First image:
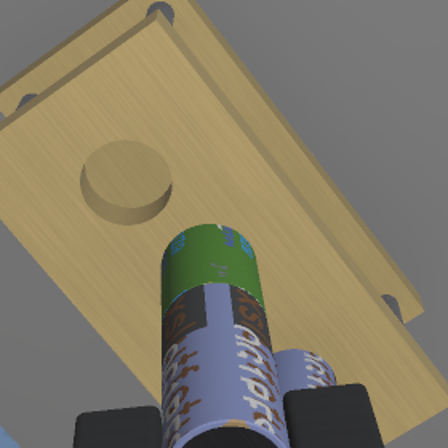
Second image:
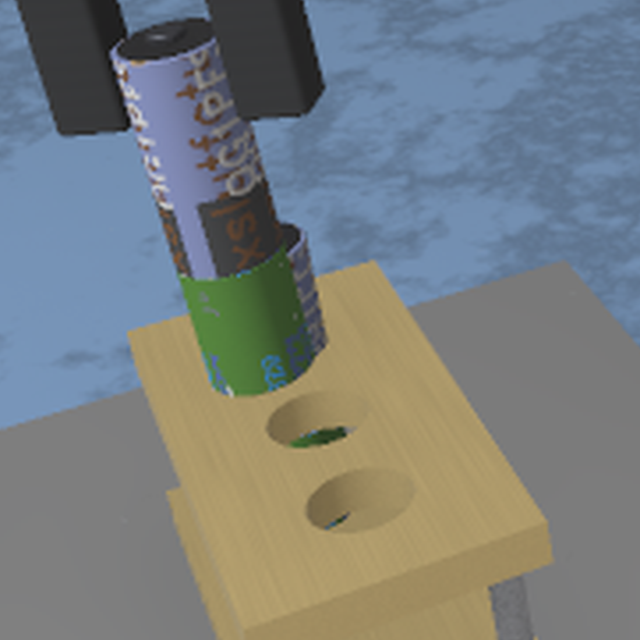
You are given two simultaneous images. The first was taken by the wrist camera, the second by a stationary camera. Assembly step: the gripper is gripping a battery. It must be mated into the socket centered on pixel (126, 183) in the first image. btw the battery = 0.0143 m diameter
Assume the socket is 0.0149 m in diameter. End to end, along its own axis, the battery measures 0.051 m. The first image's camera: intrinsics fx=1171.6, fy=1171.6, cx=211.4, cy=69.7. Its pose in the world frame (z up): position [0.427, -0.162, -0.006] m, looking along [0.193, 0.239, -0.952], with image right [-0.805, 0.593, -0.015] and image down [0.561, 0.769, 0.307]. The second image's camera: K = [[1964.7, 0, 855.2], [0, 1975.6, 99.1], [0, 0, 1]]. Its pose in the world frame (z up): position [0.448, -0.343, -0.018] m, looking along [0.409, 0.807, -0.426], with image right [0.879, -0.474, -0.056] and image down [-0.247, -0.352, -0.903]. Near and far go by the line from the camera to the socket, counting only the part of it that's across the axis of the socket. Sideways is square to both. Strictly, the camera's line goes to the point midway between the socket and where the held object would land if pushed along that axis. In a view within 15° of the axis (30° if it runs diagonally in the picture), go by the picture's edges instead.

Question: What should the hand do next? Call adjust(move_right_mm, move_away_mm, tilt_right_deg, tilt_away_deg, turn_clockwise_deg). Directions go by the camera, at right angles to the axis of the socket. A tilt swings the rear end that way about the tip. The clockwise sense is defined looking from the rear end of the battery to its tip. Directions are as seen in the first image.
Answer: adjust(-14.2, -4.4, -3, 1, 0)
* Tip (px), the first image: (208, 266)
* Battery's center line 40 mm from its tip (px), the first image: (223, 424)
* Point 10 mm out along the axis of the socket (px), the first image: (120, 209)
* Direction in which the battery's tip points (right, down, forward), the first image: [-0.05, -0.30, 0.95]
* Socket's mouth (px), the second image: (360, 499)
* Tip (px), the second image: (263, 369)
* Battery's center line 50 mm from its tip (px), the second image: (168, 38)
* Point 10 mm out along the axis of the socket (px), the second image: (348, 439)
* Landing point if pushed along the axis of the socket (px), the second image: (285, 469)
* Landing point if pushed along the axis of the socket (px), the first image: (210, 218)
